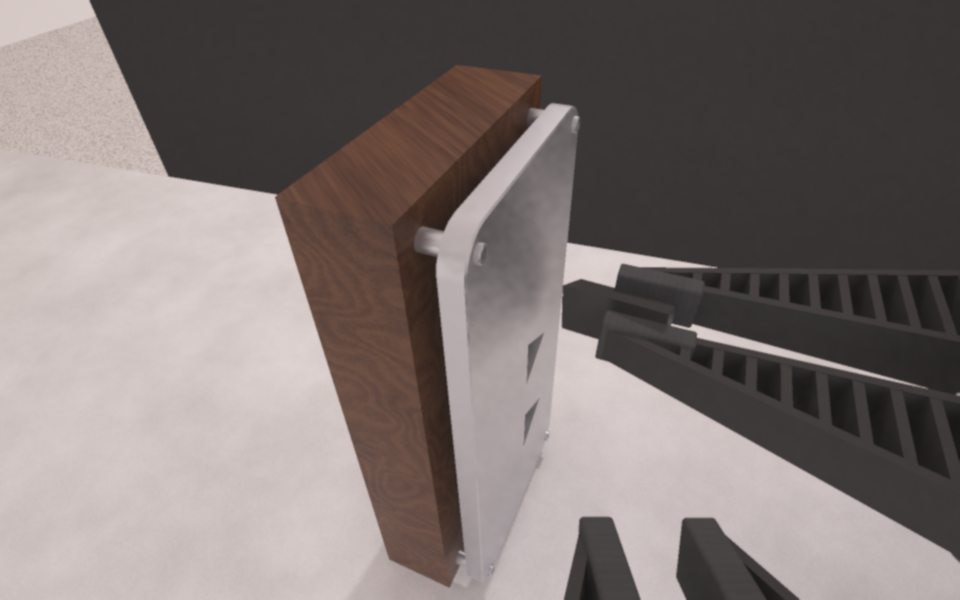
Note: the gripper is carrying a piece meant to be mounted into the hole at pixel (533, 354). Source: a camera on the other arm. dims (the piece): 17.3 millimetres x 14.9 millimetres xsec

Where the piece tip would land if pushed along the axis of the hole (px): (549, 292)
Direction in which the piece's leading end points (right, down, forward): [-0.87, -0.27, 0.41]

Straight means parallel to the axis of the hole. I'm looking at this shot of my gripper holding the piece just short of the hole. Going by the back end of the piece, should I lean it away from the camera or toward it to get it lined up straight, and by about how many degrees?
Away from the camera, 5°
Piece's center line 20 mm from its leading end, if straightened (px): (634, 314)

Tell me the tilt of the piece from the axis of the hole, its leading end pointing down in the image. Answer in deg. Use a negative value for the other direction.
-2

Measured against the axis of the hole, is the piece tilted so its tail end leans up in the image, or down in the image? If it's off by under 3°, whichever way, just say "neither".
neither
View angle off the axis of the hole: 78°
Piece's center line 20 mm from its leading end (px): (632, 315)
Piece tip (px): (567, 297)
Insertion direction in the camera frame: [-0.91, -0.25, 0.32]
